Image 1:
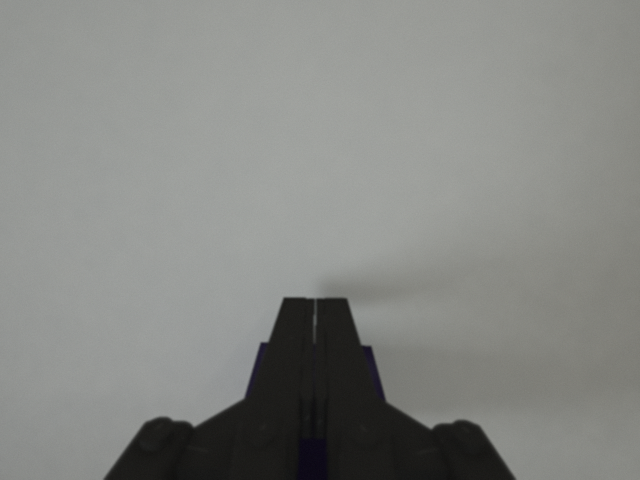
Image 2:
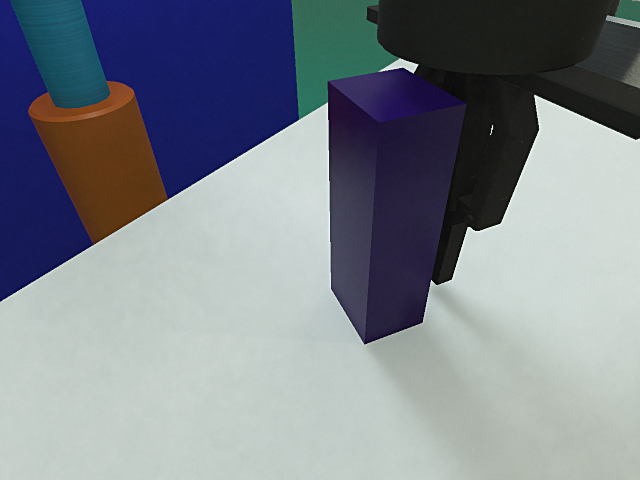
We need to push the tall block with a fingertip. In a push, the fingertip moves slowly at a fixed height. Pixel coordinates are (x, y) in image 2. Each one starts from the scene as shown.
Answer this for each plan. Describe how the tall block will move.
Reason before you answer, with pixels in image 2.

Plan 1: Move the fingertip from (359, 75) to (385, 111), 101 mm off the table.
Center of mass: (381, 219)
The push is 101 mm up, and the edge of the base is 21 mm past the center of mass.
Tipping takes table friction over about 0.2, and most tables have more.
Answer: It starts to tip over.

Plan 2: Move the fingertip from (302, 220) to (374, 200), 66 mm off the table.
Center of mass: (381, 219)
The push is 66 mm up, and the edge of the base is 16 mm past the center of mass.
Tipping takes table friction over about 0.2, and most tables have more.
Answer: It starts to tip over.
